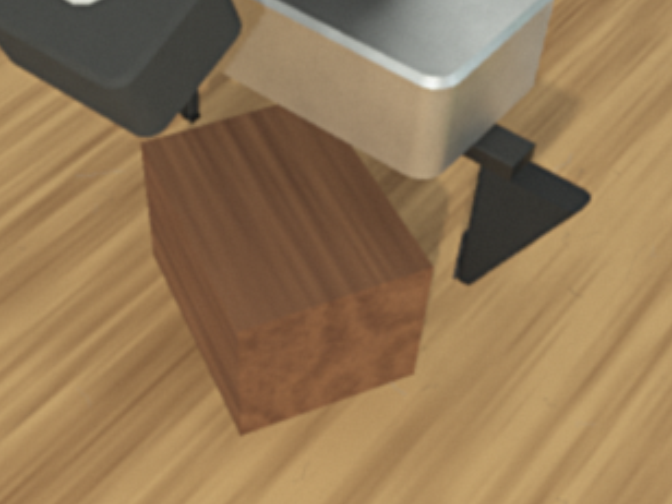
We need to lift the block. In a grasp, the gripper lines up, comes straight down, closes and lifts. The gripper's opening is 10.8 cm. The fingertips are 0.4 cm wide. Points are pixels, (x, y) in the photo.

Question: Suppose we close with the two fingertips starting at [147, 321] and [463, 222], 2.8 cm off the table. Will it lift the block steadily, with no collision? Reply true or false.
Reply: true
